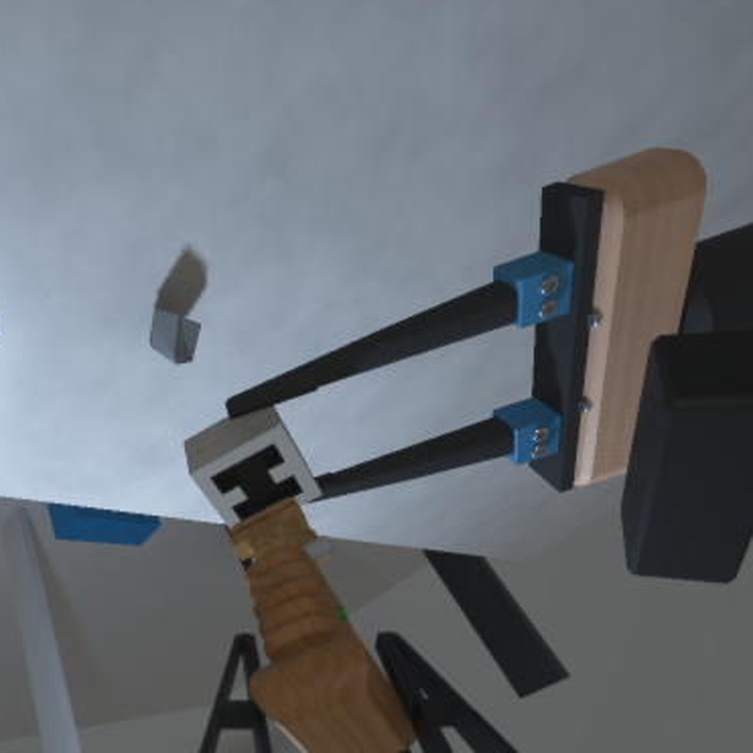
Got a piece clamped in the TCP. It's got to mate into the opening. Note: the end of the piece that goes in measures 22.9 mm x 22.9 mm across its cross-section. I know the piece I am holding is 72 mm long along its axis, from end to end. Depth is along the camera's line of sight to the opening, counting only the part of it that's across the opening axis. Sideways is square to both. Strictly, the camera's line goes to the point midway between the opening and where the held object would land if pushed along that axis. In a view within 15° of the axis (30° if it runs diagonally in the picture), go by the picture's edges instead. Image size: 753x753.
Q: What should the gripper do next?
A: It's lined up and straight, so guide it straight in.
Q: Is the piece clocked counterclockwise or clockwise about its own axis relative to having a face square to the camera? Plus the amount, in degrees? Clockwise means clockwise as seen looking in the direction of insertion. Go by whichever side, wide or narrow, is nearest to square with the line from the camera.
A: 11° counterclockwise
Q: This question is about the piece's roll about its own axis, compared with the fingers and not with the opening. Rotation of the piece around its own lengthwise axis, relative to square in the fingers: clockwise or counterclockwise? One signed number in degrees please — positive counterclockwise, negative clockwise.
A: 31
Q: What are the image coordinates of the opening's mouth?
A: (257, 485)
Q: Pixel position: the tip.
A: (273, 529)
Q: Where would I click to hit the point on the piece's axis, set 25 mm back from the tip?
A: (293, 585)
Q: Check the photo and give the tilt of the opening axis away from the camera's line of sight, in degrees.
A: 38
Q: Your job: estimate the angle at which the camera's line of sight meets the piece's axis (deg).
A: 43
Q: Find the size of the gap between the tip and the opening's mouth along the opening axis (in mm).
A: 24
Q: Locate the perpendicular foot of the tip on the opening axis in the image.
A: (272, 528)
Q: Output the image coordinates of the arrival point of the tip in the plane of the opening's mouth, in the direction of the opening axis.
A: (258, 486)
